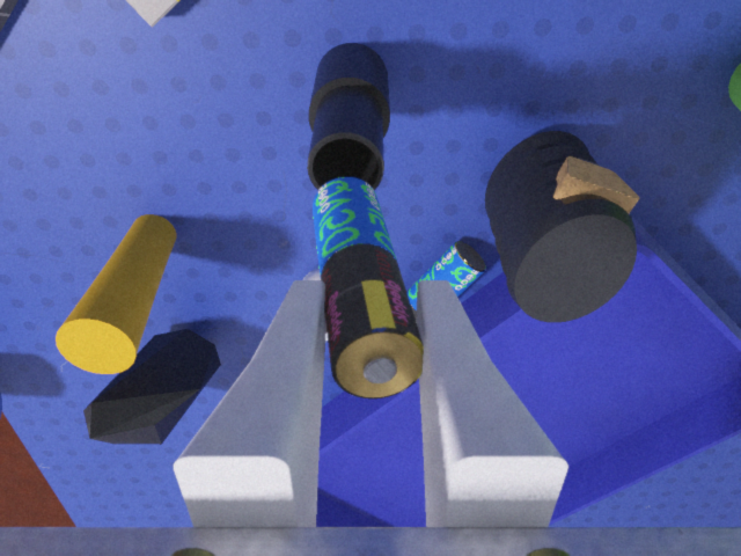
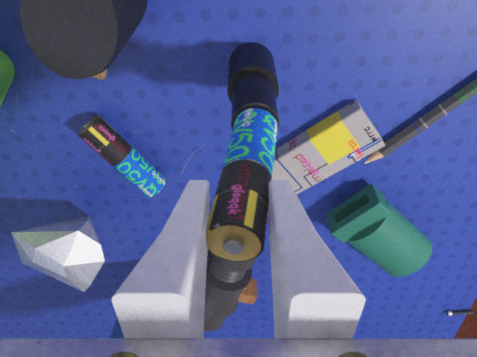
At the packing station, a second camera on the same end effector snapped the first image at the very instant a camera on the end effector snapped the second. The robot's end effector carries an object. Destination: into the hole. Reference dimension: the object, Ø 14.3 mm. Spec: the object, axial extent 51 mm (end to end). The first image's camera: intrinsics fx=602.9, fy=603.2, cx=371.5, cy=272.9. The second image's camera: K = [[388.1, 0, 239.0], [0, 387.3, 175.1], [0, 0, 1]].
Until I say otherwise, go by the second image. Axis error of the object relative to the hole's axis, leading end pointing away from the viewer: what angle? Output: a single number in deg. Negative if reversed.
-3
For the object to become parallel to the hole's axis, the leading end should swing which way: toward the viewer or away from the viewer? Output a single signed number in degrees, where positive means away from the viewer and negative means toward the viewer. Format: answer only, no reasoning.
3
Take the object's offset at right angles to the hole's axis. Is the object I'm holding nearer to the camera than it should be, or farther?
It's nearer than it should be.
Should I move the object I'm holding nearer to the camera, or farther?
I should move it farther.
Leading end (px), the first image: (345, 206)
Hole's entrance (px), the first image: (345, 169)
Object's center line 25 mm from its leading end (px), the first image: (359, 271)
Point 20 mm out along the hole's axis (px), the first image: (342, 218)
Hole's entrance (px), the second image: (255, 125)
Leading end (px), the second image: (255, 126)
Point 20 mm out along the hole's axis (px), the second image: (257, 157)
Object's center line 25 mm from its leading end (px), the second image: (246, 175)
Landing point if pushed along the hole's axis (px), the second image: (255, 113)
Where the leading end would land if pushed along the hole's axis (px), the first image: (346, 187)
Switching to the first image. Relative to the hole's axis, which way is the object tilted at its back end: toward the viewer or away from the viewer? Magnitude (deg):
4° toward
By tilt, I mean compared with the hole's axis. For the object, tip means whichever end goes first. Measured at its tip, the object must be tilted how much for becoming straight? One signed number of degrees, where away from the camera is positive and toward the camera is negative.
-4°
